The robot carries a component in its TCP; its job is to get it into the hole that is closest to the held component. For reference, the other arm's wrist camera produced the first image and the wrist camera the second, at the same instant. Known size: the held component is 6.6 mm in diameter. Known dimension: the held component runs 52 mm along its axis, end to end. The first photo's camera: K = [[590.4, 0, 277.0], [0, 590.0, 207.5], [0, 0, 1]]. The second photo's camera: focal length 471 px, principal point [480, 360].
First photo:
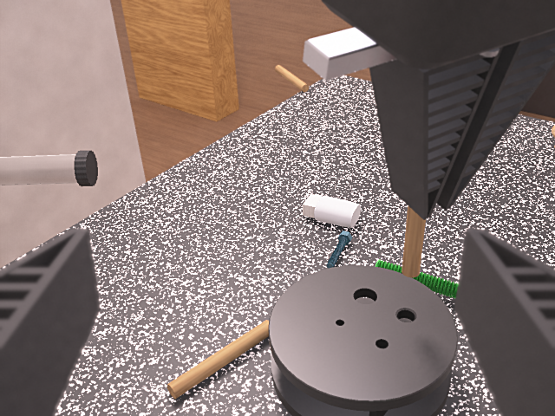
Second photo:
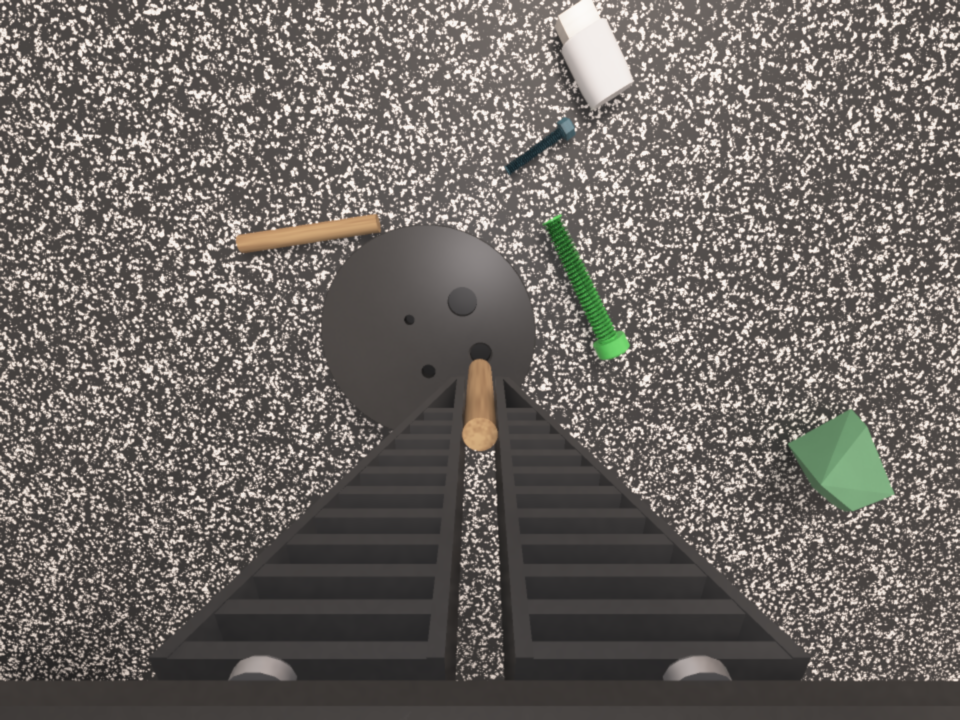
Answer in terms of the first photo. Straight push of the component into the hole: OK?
Yes. It's lined up and straight, so guide it straight in.

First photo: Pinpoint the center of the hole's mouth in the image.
[406, 315]

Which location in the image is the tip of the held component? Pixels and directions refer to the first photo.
[410, 271]

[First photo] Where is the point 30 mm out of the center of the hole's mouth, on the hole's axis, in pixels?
[412, 256]

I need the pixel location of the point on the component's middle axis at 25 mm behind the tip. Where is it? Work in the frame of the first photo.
[416, 217]

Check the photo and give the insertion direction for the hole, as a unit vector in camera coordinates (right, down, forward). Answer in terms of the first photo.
[0.04, 0.83, 0.56]

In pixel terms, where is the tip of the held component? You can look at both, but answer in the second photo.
[479, 370]

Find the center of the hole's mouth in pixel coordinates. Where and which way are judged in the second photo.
[480, 354]

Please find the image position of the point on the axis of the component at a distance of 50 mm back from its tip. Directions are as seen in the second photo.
[480, 431]

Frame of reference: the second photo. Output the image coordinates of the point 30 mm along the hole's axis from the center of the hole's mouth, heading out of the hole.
[480, 376]

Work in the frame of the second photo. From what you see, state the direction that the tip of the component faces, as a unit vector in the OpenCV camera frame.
[0.00, -0.21, 0.98]

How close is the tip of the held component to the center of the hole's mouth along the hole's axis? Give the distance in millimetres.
22.6 mm

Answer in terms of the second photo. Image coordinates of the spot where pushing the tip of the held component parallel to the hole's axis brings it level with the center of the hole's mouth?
[479, 354]

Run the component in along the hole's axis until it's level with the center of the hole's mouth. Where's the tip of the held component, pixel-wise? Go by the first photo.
[406, 315]

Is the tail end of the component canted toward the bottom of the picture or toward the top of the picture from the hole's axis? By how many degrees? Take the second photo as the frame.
0°

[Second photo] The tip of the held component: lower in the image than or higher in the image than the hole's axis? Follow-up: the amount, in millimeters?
lower, 0.1 mm
